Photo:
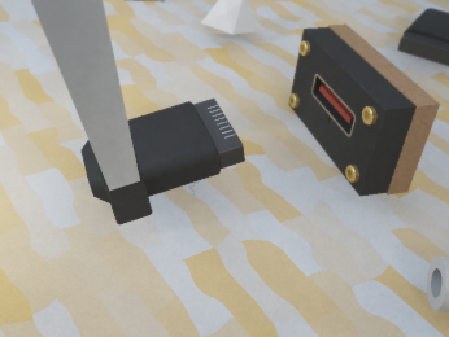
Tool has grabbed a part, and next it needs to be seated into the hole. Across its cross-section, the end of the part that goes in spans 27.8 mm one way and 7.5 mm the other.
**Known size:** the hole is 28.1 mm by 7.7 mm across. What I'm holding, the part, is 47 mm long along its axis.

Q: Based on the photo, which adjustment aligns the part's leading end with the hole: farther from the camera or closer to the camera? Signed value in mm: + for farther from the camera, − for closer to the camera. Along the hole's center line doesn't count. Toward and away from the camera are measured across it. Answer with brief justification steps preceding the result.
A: Leading end at (229, 128), hole at (332, 103)
Gap along the axis ≈ 40.6 mm
Pushed straight in, it lands at (342, 116)
Its miss has a component of 8.6 px closer to the camera
Scale that way ≈ 1.49 px/mm
Offset = 8.6 / 1.49 = 5.8 mm
Answer: 5.8

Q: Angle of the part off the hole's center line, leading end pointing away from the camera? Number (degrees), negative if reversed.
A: -7

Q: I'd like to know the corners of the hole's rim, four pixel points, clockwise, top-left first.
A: (316, 74), (354, 116), (349, 135), (312, 92)

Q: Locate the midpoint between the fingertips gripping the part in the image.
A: (120, 170)

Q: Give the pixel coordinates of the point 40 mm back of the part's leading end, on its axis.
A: (110, 165)

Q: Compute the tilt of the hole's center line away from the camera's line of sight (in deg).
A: 61°

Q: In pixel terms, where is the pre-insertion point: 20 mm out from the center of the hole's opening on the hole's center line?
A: (279, 108)

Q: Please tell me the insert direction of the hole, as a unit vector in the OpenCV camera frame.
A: [0.97, -0.09, 0.23]

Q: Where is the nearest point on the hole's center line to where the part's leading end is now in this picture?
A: (221, 114)

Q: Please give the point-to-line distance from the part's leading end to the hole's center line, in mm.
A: 7.5 mm
